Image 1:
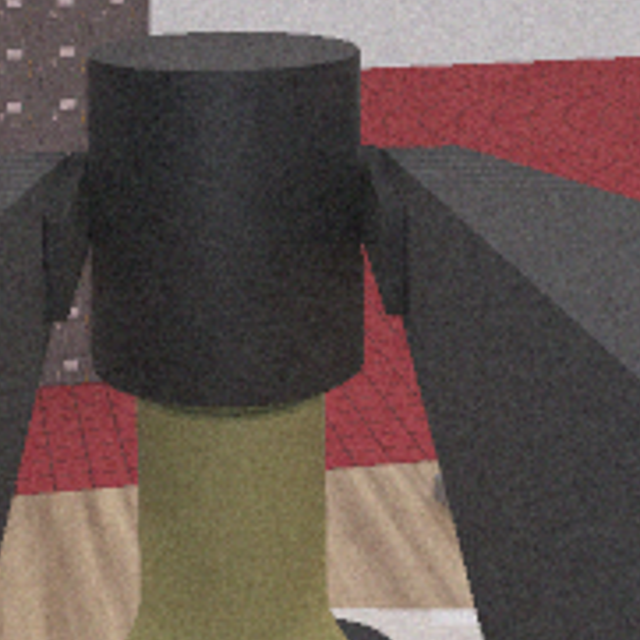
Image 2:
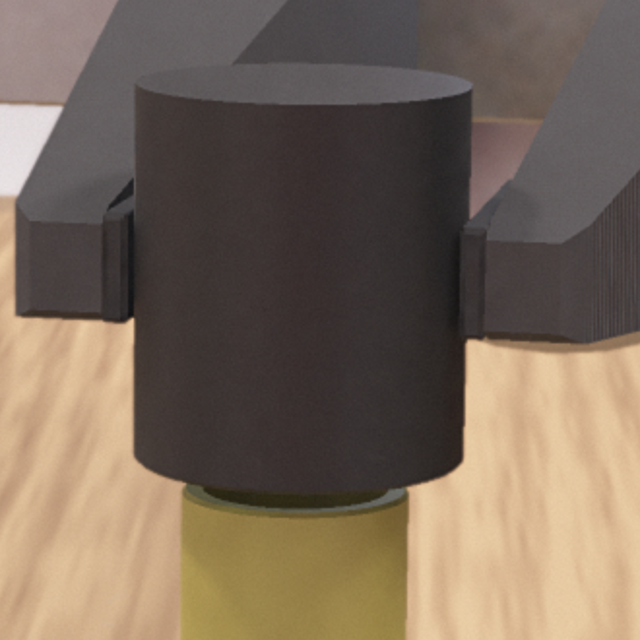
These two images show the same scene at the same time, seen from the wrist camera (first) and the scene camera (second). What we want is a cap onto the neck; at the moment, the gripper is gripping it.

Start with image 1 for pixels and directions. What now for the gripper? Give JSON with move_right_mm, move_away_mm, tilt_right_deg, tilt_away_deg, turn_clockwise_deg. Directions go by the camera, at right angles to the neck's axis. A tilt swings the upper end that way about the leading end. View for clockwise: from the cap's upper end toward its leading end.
{"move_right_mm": 0.1, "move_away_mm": 0.2, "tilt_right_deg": 0, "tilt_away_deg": 0, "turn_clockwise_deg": 0}
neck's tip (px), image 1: (230, 383)
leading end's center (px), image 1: (228, 360)
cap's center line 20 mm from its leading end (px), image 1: (223, 93)
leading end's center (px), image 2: (298, 458)
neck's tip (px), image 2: (295, 487)
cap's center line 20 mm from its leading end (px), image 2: (302, 136)
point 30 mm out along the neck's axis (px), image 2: (302, 1)
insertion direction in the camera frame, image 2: [-0.01, 0.98, 0.21]
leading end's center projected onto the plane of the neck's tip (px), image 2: (298, 487)
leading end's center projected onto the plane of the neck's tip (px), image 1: (228, 384)
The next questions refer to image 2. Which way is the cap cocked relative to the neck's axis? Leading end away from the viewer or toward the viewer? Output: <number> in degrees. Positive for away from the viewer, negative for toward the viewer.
0
